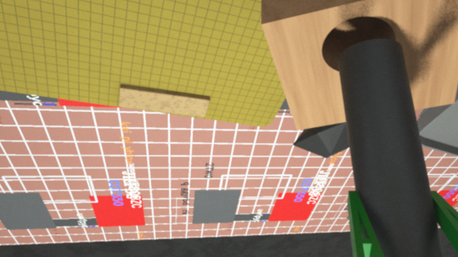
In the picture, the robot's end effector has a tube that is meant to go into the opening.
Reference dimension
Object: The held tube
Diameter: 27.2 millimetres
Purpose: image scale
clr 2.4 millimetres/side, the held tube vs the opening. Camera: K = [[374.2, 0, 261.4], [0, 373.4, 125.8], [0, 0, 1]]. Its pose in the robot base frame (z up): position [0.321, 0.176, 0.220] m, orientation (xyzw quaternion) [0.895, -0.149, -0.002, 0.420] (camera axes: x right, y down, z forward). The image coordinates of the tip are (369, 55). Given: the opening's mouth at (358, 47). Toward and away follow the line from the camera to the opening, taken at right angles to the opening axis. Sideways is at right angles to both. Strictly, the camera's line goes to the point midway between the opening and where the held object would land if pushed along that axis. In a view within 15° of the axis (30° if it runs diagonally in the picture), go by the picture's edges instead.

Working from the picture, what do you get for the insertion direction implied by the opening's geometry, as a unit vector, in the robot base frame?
[0.12, 0.00, -0.99]
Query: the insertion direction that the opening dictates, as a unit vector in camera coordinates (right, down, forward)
[0.00, -0.78, 0.63]
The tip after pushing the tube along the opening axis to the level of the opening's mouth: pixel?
(366, 46)
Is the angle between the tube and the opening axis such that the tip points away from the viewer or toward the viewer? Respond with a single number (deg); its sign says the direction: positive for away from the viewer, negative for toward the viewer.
-21
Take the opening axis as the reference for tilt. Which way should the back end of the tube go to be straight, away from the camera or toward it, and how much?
Toward the camera, 21 degrees.
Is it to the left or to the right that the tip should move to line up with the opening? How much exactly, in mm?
left, 3.7 mm
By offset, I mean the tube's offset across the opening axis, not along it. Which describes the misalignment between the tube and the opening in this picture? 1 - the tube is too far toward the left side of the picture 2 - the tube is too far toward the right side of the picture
2
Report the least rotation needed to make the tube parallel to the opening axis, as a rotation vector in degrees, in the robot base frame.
[-21, 2, -3]
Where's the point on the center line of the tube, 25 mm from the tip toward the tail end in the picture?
(378, 109)
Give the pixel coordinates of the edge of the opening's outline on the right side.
(395, 35)
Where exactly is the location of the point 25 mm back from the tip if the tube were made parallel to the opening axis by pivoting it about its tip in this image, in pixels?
(381, 97)
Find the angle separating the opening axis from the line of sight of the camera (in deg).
41 degrees
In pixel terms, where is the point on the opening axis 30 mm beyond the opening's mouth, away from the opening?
(370, 96)
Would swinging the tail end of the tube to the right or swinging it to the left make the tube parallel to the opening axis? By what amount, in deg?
right, 5 degrees
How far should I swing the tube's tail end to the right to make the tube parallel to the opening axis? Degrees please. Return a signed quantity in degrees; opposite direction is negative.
+5
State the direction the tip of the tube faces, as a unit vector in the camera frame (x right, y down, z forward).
[-0.06, -0.95, 0.30]
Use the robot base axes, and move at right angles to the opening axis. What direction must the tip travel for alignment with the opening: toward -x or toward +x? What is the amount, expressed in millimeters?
-x, 3.8 mm
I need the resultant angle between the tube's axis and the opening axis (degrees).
21 degrees
